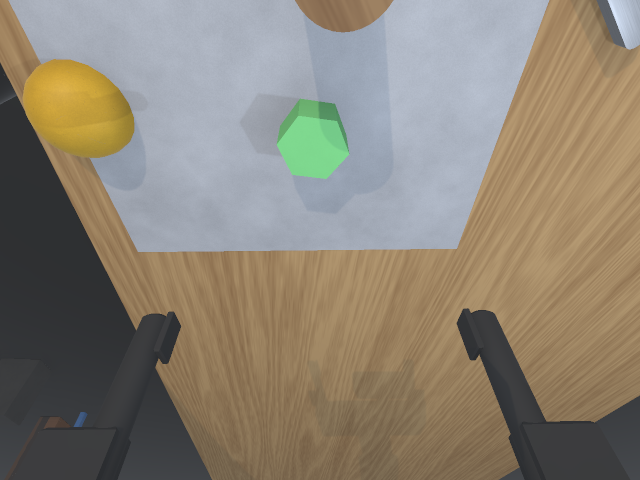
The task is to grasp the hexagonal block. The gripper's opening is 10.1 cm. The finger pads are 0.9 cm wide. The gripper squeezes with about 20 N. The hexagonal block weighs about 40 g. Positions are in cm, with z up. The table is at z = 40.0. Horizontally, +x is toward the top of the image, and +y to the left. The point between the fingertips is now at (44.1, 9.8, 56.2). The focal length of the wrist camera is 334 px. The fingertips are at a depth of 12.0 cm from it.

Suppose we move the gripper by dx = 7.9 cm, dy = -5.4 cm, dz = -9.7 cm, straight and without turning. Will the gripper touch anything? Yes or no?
Yes

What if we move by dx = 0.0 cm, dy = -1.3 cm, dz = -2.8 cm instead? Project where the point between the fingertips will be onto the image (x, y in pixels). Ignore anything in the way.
(348, 260)

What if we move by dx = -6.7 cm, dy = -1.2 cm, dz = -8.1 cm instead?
(336, 273)

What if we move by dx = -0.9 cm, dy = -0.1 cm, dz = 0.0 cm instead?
(322, 330)

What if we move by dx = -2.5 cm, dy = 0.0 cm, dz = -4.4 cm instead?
(318, 272)
